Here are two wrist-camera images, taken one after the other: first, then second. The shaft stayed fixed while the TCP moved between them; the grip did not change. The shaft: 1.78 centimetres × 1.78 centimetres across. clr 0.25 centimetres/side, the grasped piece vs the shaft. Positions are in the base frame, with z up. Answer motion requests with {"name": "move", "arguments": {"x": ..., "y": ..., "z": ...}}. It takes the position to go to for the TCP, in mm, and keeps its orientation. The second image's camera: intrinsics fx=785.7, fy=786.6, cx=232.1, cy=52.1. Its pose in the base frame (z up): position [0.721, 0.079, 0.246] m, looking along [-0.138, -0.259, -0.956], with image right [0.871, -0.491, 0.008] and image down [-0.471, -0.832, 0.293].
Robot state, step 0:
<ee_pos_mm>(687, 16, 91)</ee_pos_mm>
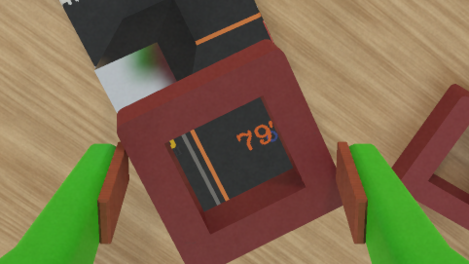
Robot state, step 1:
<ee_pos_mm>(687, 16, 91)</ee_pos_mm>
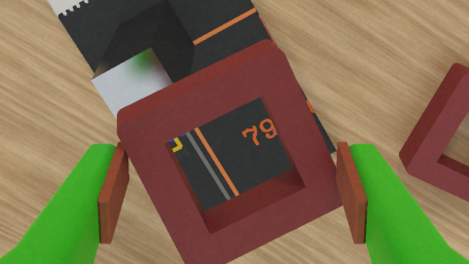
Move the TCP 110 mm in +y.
{"name": "move", "arguments": {"x": 687, "y": 126, "z": 91}}
